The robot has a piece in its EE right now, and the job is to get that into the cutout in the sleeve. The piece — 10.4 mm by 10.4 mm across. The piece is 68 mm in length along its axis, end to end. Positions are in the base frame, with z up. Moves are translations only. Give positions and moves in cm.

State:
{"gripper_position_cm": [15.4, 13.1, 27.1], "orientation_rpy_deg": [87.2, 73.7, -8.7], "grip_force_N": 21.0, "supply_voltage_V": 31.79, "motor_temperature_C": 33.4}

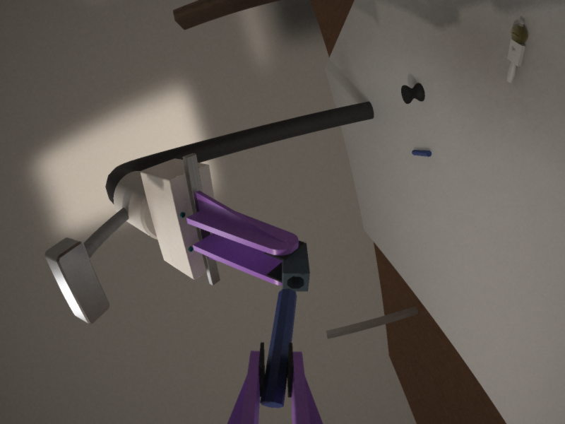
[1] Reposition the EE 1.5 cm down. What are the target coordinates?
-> [15.4, 13.1, 25.6]
